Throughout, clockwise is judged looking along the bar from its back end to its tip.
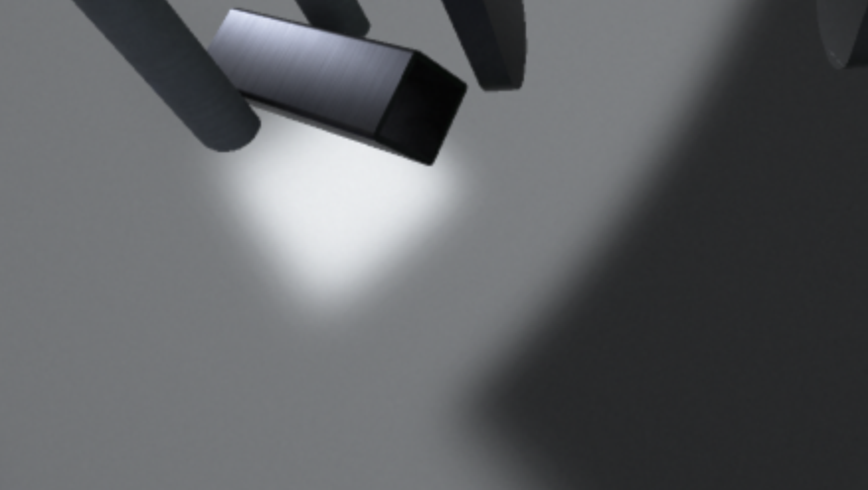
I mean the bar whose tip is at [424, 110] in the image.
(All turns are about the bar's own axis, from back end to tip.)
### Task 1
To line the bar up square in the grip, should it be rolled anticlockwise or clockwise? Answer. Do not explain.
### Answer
anticlockwise
